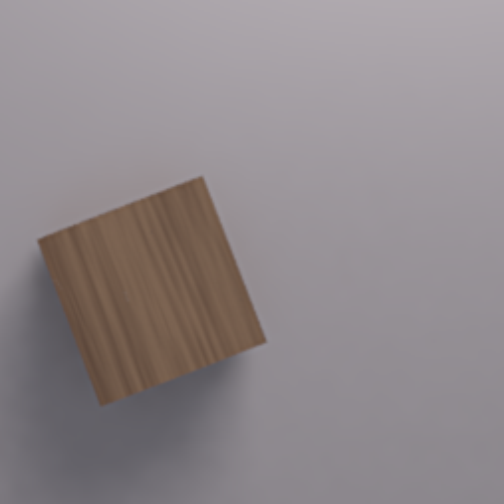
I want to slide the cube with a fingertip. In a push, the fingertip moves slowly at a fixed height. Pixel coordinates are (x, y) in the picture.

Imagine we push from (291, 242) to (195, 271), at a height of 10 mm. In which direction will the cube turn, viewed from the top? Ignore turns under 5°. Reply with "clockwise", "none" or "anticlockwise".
none
